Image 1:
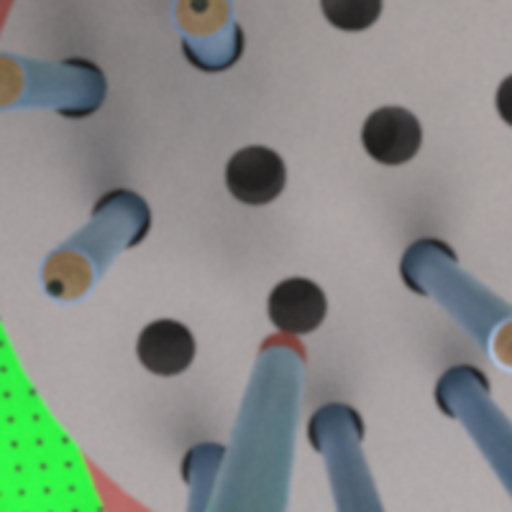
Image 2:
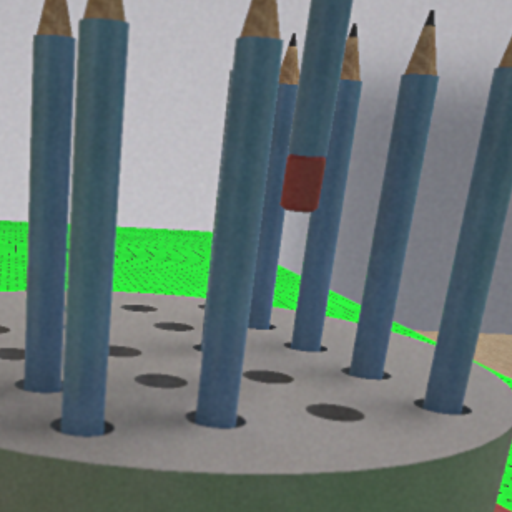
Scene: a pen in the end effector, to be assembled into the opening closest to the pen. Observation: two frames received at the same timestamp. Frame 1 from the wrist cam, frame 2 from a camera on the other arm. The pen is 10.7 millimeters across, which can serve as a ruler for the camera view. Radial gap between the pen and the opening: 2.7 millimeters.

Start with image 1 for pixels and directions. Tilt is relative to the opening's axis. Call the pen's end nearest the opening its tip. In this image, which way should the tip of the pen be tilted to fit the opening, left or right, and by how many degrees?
Left, 5.6 degrees

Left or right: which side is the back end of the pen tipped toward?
Left

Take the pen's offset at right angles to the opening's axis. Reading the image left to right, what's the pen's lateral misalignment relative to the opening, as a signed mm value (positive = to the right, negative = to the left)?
-6.2 mm
